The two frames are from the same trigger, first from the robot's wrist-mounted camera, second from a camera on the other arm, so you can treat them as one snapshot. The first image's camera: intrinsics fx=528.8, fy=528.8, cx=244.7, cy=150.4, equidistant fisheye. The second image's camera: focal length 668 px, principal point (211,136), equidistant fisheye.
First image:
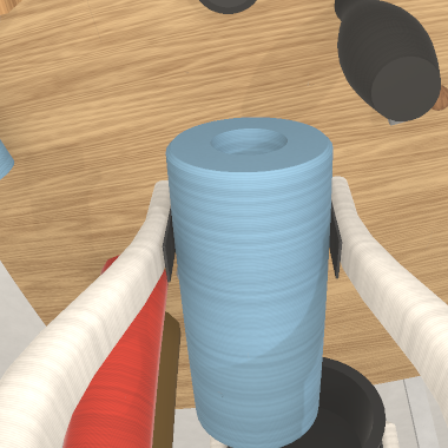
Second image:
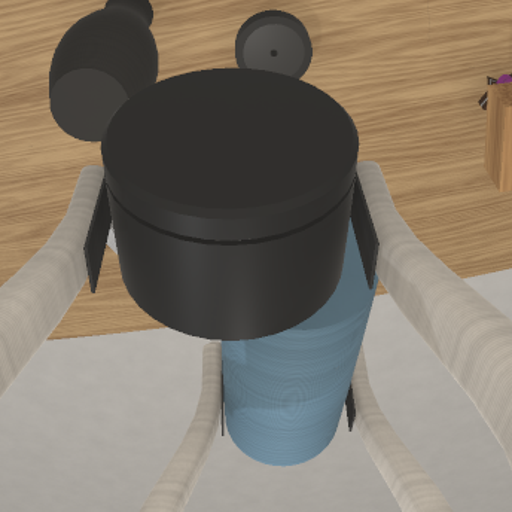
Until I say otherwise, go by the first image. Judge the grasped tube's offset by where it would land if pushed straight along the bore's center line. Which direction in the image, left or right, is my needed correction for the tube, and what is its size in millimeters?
Right, 15.6 mm

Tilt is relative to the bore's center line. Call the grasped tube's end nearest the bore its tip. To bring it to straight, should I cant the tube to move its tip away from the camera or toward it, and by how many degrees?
Tip away from the camera, 7°

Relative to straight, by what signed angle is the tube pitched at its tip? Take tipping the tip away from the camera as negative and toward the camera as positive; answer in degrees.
+7°

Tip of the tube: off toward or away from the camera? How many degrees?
Toward, 7°
